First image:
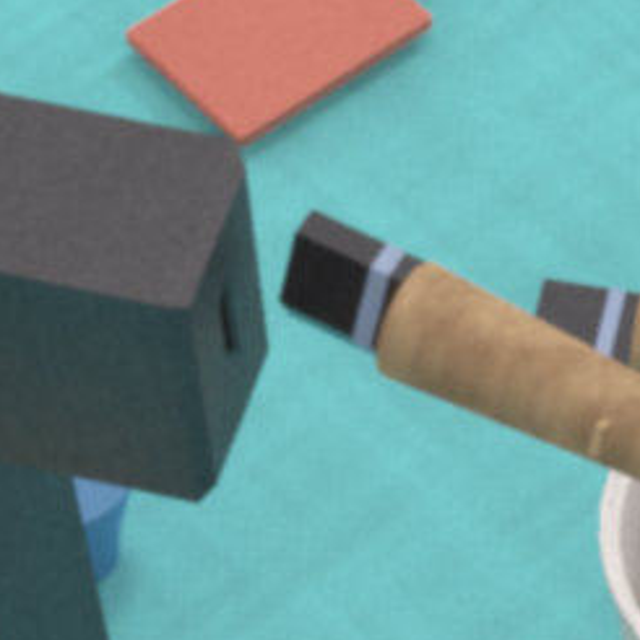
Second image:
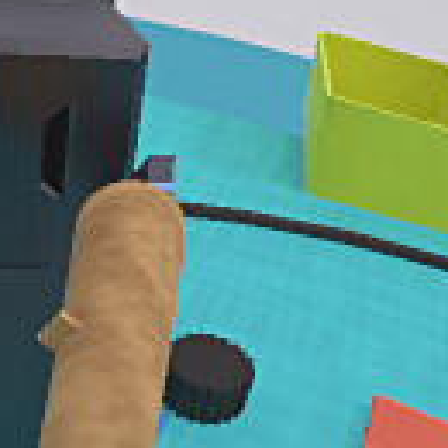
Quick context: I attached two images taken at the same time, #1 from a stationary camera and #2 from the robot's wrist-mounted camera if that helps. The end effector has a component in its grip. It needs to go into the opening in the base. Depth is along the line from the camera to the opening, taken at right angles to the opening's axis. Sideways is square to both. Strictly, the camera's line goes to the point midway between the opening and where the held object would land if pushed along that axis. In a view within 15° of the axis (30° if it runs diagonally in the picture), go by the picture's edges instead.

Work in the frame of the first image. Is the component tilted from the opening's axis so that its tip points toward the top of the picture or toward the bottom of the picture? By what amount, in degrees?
13° up

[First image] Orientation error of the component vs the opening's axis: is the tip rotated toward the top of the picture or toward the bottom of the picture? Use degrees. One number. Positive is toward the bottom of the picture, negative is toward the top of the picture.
-13

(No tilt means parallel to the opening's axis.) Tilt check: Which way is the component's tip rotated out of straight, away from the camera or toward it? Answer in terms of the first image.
The tip is rotated 10° away from the camera.

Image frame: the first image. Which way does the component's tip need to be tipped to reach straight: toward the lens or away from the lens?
Toward the lens, by 10°.

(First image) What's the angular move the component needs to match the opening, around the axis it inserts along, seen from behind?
31 degrees counterclockwise

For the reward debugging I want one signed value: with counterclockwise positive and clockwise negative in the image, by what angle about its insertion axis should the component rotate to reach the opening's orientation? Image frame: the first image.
31°

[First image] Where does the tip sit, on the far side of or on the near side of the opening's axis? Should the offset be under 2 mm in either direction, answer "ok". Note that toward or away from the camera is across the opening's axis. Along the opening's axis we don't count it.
Far side

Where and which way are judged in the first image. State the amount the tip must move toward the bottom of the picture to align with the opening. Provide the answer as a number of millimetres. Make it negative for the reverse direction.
7.8
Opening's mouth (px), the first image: [228, 321]
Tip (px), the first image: [291, 264]
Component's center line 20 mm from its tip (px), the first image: [441, 334]
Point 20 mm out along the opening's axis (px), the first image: [401, 357]
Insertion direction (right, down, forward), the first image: [-0.97, -0.21, 0.13]
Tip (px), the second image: [137, 181]
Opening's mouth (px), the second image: [56, 153]
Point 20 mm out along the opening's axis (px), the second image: [79, 220]
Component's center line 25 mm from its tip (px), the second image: [125, 269]
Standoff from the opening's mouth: 3.6 mm
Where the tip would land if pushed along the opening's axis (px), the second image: [131, 171]
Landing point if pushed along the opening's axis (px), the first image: [261, 257]
